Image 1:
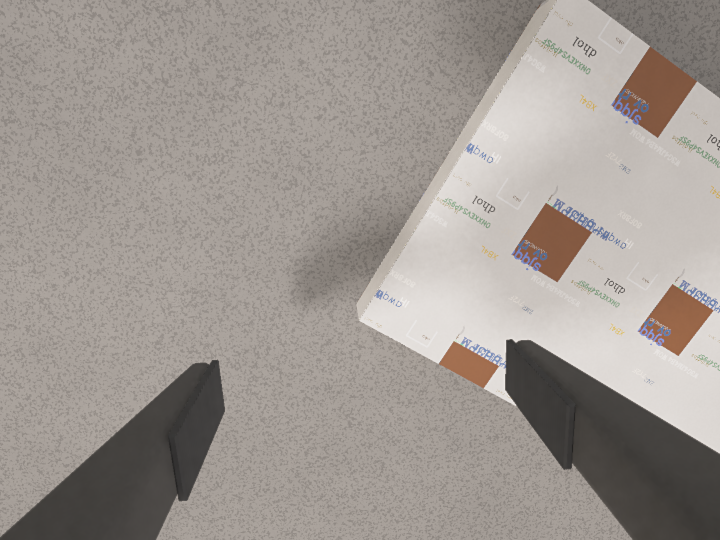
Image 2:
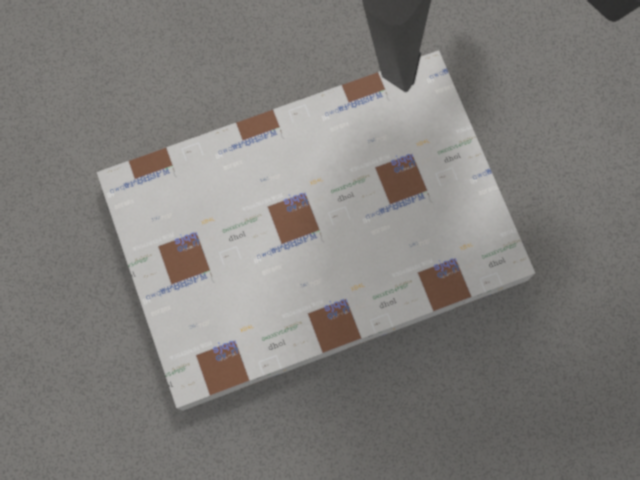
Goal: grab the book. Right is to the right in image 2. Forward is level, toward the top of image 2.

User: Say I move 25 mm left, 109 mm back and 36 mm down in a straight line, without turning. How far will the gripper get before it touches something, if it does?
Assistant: All the way
